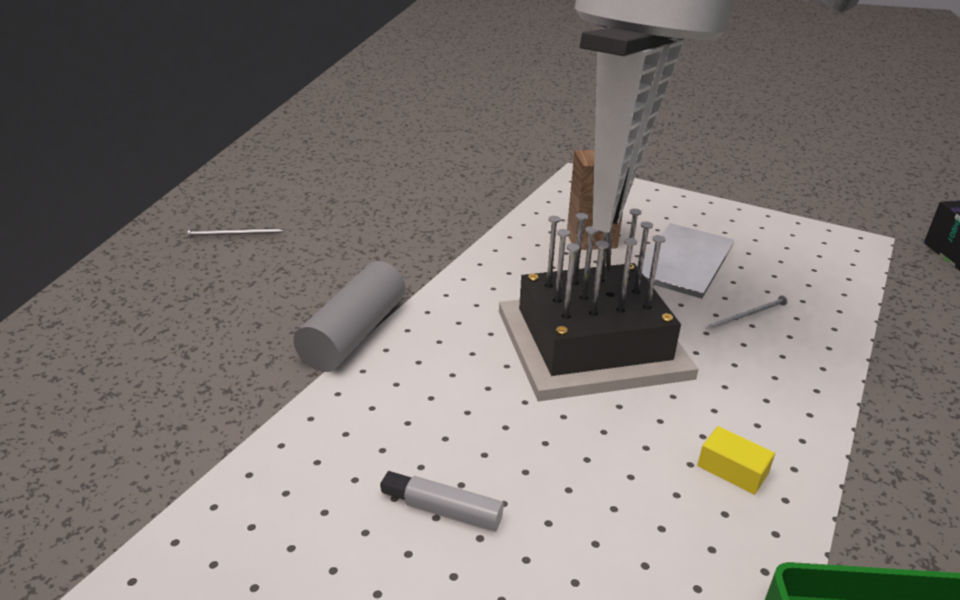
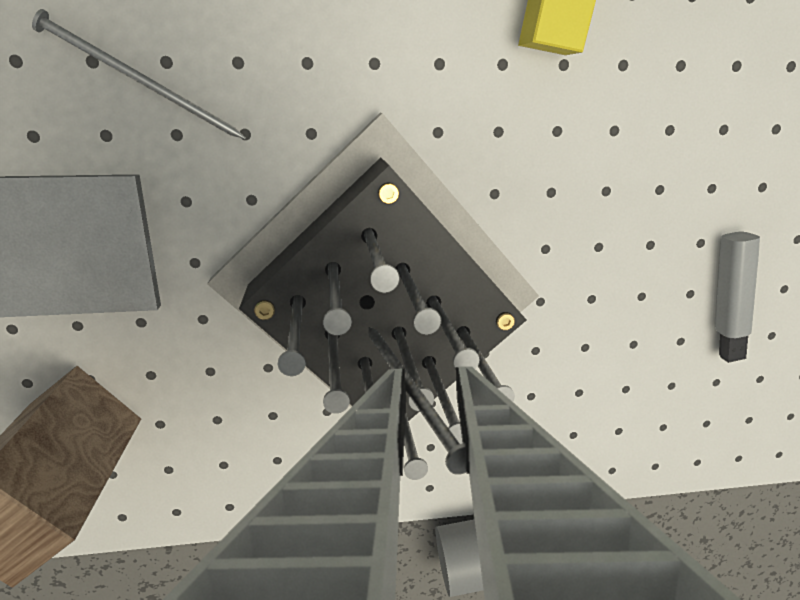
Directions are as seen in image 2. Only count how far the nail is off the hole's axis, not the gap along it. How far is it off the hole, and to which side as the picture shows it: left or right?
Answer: 1 mm to the left
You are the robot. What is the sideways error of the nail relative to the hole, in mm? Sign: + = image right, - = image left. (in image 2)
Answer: -1 mm
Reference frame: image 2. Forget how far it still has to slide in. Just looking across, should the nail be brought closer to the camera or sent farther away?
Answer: closer
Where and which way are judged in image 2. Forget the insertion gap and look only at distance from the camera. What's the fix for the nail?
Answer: Move it toward the camera.
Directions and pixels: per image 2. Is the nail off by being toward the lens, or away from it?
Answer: Away from the lens, 3 mm.
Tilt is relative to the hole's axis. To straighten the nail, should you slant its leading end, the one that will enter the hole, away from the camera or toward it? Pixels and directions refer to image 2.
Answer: away
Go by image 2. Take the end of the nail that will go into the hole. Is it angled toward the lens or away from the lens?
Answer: Toward the lens
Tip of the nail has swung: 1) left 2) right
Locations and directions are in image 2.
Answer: 1
